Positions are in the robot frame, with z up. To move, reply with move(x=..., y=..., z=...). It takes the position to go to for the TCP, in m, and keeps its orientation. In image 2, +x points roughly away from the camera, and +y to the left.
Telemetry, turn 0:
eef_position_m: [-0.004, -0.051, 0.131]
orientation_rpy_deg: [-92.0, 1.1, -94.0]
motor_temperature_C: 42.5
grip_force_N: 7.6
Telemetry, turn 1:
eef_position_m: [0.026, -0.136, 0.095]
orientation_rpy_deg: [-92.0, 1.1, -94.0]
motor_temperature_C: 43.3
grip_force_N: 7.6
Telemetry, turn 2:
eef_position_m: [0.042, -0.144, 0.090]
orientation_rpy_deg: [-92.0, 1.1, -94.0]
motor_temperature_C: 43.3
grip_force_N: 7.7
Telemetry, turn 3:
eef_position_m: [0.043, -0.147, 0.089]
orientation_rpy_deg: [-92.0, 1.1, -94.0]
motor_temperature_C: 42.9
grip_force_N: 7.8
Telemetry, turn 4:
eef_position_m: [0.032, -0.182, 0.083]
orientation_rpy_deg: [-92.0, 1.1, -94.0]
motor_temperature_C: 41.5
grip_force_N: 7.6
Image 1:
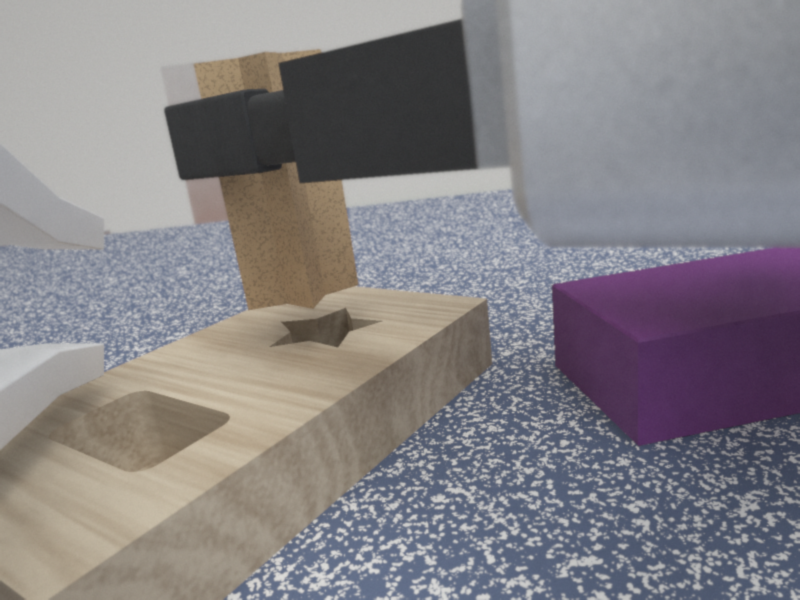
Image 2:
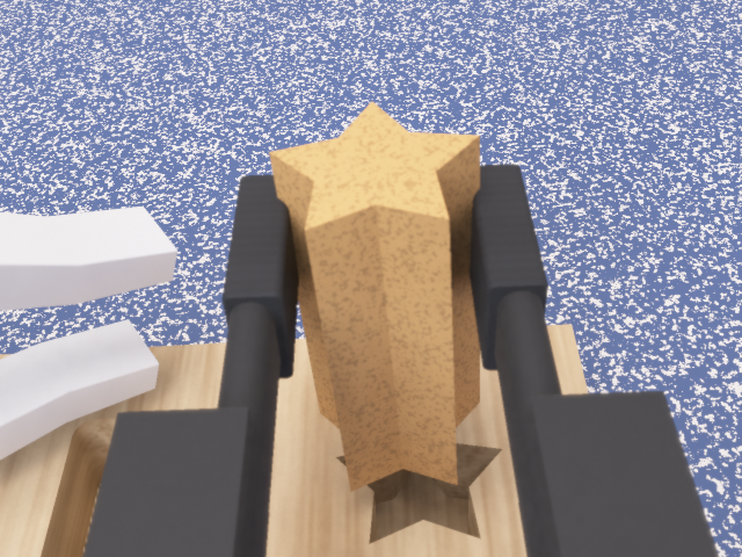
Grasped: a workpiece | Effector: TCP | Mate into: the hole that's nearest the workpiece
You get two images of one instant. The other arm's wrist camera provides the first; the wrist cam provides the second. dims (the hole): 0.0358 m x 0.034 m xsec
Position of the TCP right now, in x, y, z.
[0.032, -0.182, 0.083]

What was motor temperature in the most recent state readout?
41.5 C

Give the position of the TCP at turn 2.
[0.042, -0.144, 0.090]
